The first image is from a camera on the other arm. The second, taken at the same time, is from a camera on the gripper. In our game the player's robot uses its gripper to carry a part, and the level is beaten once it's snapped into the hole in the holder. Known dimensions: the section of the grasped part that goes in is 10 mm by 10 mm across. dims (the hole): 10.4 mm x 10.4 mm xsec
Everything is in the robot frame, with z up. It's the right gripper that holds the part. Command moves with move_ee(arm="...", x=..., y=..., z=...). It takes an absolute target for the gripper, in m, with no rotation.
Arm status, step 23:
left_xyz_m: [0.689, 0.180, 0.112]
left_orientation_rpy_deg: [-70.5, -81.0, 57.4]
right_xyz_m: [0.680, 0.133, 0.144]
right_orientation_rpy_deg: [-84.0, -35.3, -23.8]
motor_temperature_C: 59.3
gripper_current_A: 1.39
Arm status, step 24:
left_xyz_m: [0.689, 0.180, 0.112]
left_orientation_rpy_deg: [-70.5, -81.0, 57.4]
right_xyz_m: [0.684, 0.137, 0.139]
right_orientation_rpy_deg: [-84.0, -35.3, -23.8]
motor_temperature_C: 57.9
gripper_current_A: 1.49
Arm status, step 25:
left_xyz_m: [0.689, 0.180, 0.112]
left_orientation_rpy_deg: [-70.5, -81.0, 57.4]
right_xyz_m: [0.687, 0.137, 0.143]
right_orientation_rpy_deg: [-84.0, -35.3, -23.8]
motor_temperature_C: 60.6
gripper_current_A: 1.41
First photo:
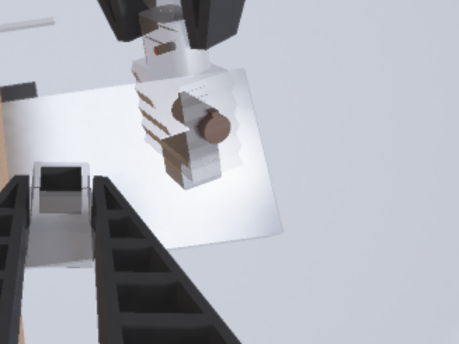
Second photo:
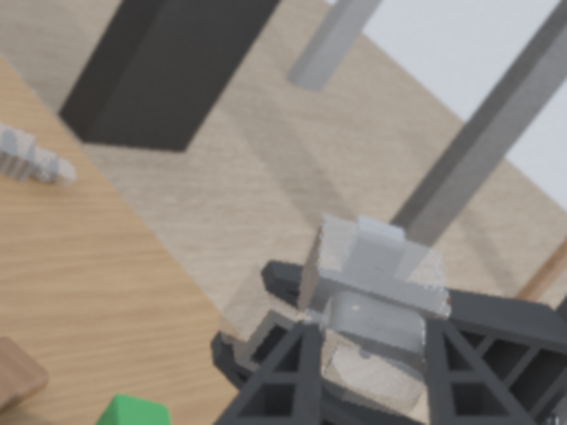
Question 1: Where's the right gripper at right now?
[0.687, 0.137, 0.143]

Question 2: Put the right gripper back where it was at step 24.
move_ee(arm="right", x=0.684, y=0.137, z=0.139)
